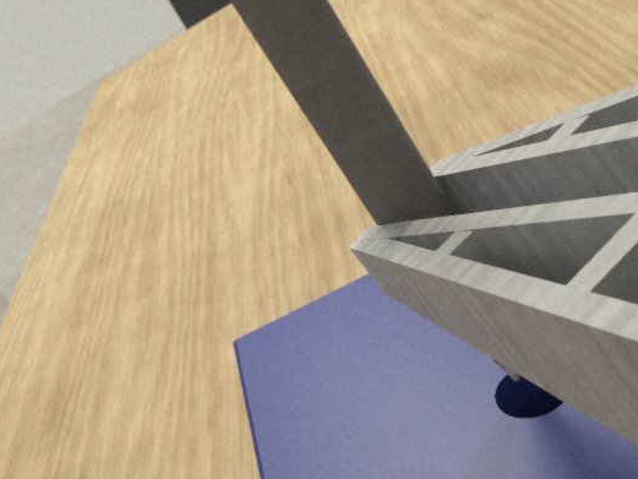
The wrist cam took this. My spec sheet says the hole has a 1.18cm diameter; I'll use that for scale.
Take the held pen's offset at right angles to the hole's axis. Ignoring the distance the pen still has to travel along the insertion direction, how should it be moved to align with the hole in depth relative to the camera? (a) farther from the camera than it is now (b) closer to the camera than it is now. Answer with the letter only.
b

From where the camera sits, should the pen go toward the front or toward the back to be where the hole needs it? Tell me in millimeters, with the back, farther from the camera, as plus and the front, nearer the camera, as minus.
-2.0 mm

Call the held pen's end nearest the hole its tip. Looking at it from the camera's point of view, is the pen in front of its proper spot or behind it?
behind

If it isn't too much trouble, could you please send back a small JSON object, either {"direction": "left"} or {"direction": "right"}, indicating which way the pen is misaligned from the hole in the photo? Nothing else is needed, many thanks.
{"direction": "left"}

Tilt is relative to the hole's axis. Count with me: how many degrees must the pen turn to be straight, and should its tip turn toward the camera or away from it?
3 degrees, toward the camera.

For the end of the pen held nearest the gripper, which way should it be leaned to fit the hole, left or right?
right
